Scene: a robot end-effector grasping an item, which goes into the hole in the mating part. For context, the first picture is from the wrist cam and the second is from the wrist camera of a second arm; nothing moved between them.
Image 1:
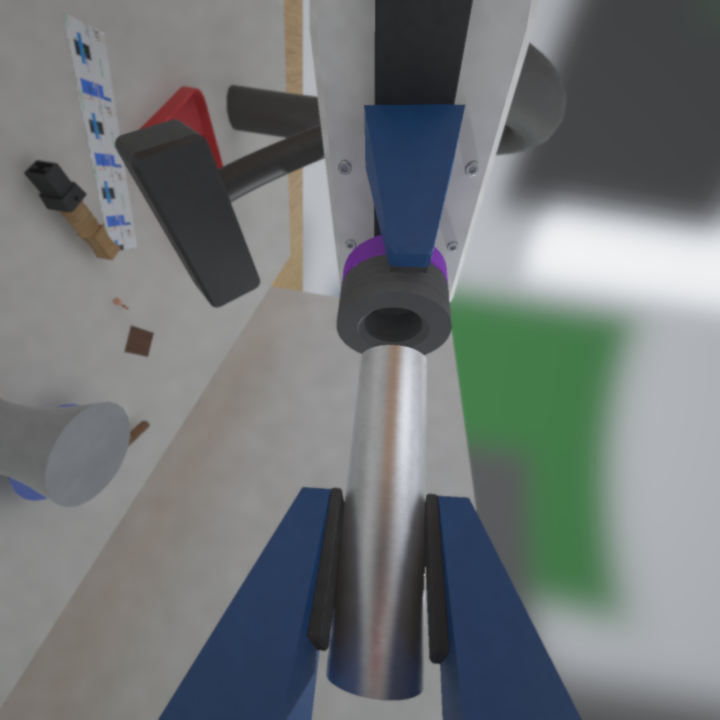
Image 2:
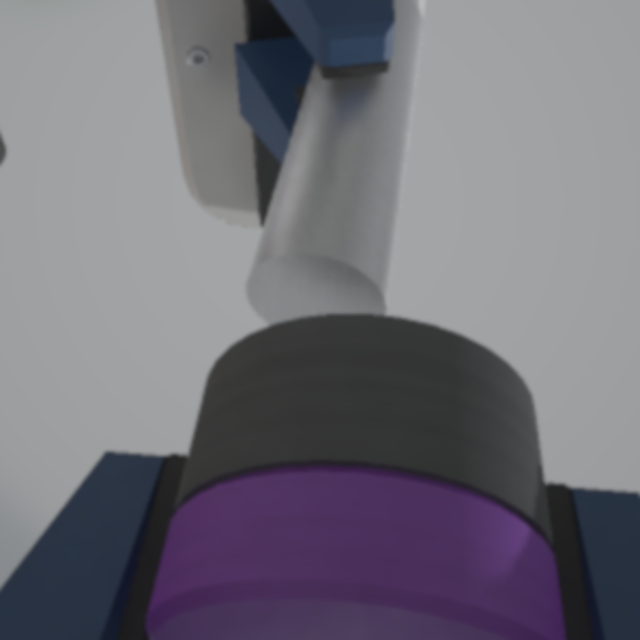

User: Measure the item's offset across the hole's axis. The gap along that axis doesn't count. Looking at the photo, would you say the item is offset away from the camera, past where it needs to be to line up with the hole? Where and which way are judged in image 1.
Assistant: No
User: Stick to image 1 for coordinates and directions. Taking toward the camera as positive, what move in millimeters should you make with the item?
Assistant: -7 mm
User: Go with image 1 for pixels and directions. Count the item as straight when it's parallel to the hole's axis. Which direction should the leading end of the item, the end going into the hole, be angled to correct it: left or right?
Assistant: left
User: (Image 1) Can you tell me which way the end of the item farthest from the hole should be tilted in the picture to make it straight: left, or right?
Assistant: Right
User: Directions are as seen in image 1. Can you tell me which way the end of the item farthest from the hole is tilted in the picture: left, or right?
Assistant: Left
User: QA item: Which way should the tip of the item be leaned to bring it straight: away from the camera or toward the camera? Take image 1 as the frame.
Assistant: The tip should be leaned 4° away from the camera.
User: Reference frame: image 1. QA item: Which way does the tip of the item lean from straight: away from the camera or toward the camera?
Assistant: The tip leans 4° toward the camera.
